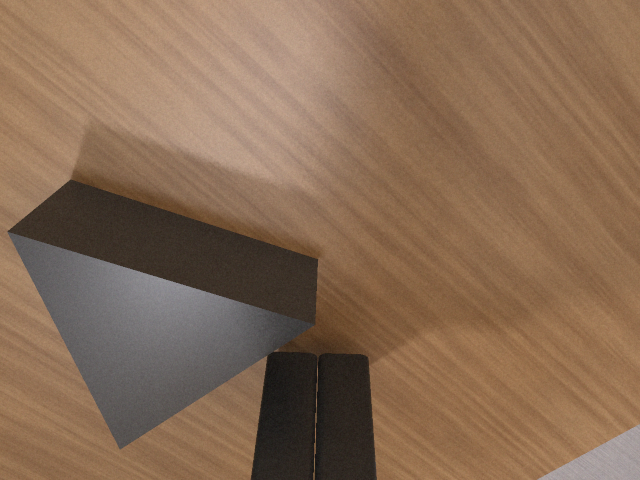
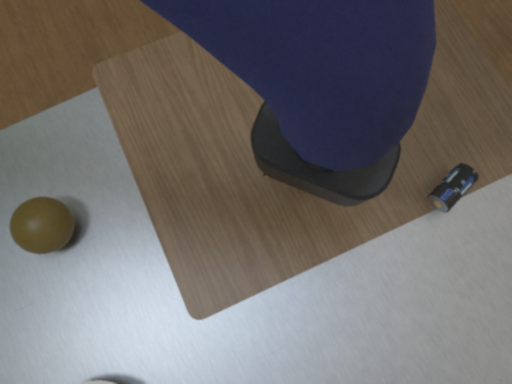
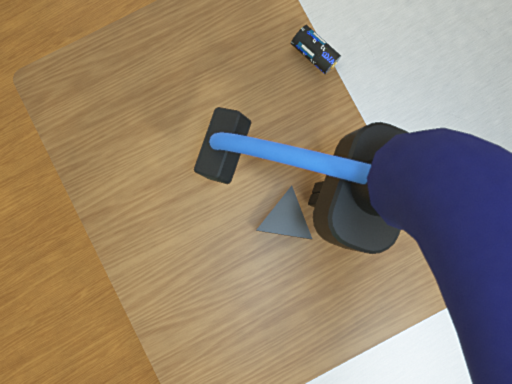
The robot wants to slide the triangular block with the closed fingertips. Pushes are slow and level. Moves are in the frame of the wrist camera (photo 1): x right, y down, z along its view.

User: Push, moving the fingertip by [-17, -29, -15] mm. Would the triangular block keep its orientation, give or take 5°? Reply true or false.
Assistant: false

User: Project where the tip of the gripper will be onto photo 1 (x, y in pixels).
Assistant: [241, 257]

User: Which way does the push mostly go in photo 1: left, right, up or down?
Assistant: up

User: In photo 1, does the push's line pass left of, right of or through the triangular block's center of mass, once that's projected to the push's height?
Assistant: Right of it

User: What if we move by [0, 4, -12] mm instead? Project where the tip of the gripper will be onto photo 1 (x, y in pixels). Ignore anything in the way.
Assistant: [317, 395]
